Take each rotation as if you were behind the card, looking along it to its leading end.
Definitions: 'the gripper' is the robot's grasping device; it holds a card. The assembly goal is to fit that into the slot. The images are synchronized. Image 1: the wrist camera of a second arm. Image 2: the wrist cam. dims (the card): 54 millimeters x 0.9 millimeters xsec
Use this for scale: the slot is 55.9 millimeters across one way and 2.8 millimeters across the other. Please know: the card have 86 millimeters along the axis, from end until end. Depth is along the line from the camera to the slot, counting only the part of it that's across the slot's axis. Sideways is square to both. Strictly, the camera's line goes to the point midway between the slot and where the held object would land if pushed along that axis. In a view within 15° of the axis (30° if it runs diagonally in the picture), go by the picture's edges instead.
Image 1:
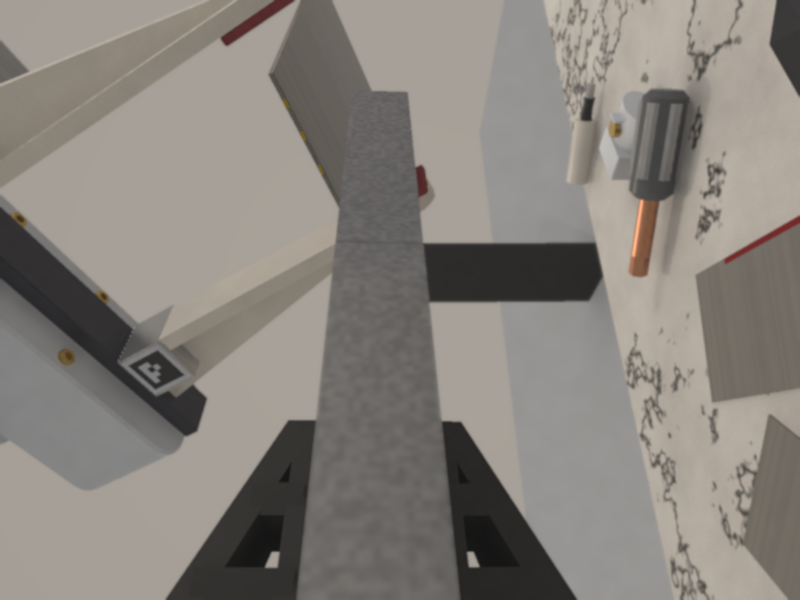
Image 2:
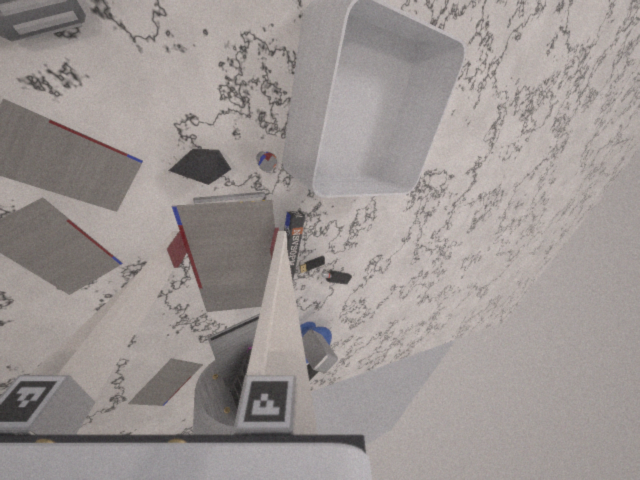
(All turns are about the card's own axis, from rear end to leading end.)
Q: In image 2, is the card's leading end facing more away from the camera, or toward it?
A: Away
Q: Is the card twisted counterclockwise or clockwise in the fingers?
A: Counterclockwise
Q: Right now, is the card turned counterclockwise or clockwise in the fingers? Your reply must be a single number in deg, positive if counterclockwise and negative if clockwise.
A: 8
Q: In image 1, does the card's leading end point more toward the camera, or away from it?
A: Toward
